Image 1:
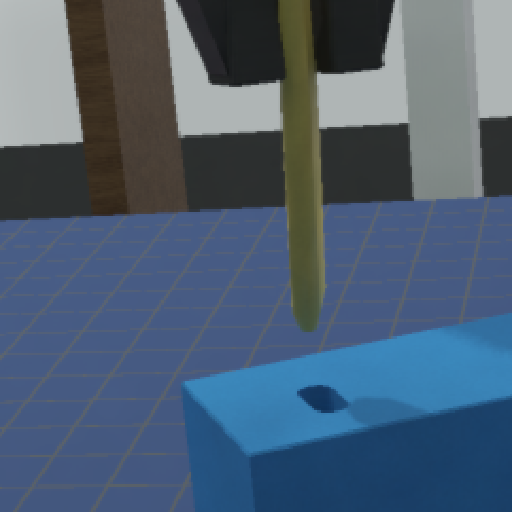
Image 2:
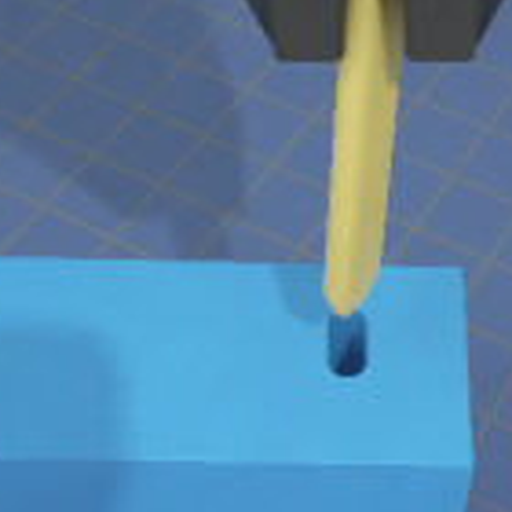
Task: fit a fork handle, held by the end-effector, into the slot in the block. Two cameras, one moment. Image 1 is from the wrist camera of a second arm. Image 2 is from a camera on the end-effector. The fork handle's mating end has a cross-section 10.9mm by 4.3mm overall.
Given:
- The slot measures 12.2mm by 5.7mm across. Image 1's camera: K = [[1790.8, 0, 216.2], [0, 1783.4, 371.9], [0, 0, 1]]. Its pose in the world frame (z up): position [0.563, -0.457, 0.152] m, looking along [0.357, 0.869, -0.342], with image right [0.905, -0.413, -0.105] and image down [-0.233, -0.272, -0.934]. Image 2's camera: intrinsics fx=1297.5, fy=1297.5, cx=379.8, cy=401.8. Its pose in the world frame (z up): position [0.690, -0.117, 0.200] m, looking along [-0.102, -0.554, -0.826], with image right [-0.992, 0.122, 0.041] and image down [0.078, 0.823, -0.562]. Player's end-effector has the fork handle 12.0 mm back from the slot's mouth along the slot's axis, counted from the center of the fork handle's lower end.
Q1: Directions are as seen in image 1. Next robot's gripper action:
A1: Swing the fork handle's top 2° to the left and 14° away from the viewer, pivoting on its lower end. Twist it 28° anticlockwise, as seen from its top. Move the fork handle 0.9 mm to the right and 2.2 mm toward the viewer. Then slide it straight in.
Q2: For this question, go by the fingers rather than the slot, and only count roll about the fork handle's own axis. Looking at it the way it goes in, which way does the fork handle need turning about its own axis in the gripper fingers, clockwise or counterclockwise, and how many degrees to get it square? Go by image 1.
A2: 27° counterclockwise
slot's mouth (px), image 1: [323, 398]
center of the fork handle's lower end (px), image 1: [309, 320]
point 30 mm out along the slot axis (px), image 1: [305, 210]
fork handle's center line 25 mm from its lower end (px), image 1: [302, 175]
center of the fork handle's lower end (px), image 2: [350, 302]
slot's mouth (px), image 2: [347, 342]
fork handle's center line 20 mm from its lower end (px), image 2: [361, 172]
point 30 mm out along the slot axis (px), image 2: [352, 195]
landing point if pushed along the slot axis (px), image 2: [348, 355]
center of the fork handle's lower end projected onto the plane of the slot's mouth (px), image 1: [316, 394]
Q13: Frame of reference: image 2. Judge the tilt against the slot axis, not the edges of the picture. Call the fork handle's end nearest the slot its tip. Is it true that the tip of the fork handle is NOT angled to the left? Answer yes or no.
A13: no
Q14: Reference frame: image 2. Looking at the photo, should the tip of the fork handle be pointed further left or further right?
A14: It should be pointed further right.
